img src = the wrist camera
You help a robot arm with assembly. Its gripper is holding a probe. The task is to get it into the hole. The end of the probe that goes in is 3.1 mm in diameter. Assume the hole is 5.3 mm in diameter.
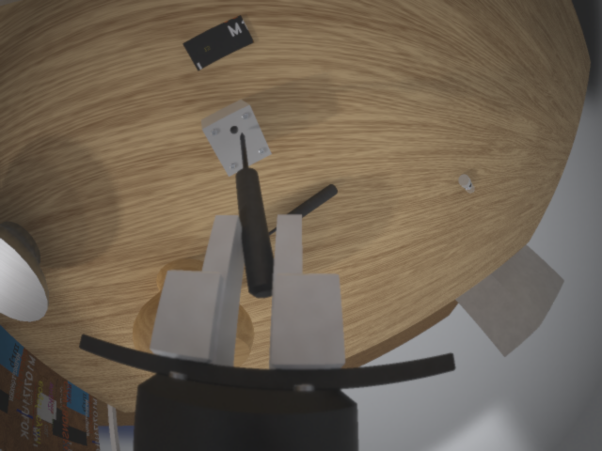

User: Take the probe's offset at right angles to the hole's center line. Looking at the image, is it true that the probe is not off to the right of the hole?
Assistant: No
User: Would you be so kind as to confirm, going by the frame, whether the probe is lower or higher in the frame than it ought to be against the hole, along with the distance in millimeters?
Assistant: Lower, 1.9 mm
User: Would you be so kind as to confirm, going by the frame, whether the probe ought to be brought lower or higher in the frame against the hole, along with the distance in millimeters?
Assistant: Higher, 1.9 mm
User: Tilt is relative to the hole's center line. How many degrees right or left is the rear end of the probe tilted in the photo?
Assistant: 7.9° left.
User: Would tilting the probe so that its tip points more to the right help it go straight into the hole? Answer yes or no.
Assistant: no
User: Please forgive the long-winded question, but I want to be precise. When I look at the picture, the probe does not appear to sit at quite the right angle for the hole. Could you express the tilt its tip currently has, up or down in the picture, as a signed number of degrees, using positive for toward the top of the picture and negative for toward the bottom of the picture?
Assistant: +18.2°
